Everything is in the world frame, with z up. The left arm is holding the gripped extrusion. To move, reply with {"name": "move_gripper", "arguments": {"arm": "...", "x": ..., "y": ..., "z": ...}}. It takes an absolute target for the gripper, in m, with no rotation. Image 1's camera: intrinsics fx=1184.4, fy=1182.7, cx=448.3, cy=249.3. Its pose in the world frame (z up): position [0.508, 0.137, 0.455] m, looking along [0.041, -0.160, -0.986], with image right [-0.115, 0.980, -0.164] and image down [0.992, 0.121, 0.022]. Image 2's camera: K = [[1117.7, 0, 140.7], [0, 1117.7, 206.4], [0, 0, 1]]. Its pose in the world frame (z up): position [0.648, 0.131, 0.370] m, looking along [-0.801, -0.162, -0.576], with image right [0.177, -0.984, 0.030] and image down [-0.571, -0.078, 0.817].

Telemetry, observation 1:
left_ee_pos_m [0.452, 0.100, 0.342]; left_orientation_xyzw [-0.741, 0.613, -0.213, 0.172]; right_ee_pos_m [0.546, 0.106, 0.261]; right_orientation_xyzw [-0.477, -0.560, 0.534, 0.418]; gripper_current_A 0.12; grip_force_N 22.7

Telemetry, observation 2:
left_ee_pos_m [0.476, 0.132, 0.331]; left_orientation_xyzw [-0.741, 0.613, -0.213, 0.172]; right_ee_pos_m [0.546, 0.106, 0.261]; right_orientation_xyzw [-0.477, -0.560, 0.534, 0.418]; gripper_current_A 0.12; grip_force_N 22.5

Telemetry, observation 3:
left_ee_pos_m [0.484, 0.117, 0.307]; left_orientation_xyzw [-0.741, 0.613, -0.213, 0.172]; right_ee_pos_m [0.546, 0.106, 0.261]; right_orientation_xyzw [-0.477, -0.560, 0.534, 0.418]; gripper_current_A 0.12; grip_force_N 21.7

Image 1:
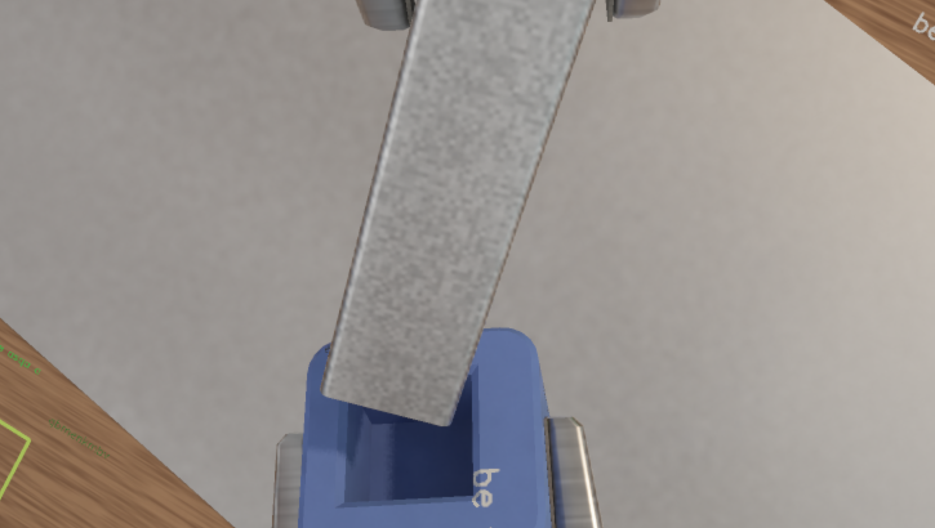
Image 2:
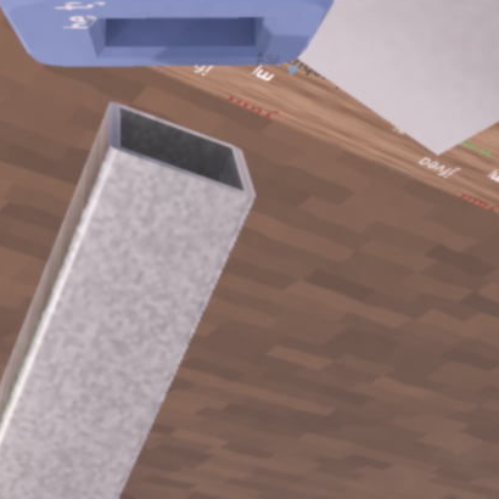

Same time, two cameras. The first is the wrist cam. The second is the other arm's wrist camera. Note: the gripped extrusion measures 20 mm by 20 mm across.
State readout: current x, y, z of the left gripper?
[0.484, 0.117, 0.307]
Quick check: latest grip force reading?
21.7 N
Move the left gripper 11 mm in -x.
{"name": "move_gripper", "arguments": {"arm": "left", "x": 0.473, "y": 0.117, "z": 0.307}}
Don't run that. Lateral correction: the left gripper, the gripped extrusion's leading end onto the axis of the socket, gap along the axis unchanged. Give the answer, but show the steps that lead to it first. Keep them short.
Now at [0.484, 0.117, 0.307]
Move by [0.005, 0.001, 0.003]
x: 0.484 + 0.005 = 0.489
y: 0.117 + 0.001 = 0.118
z: 0.307 + 0.003 = 0.310
So: {"name": "move_gripper", "arguments": {"arm": "left", "x": 0.489, "y": 0.118, "z": 0.310}}
